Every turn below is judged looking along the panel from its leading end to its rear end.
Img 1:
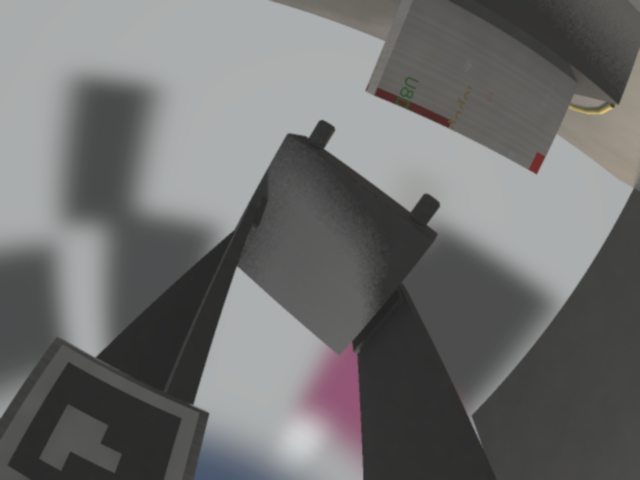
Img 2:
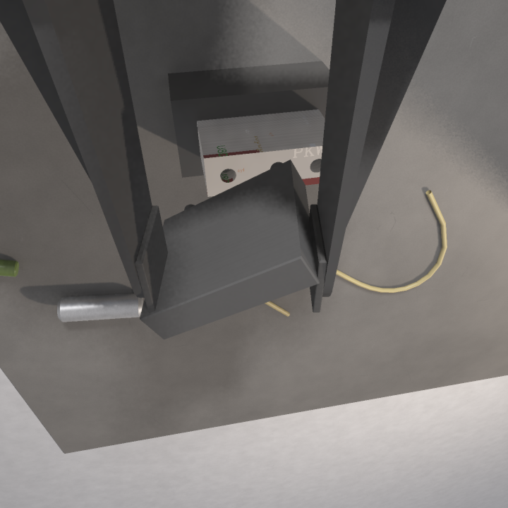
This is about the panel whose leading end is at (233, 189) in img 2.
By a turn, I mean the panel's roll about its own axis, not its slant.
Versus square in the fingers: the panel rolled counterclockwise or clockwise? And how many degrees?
Clockwise, 28.7°
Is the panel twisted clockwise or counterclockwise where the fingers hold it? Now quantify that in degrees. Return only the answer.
Clockwise, 28.7°
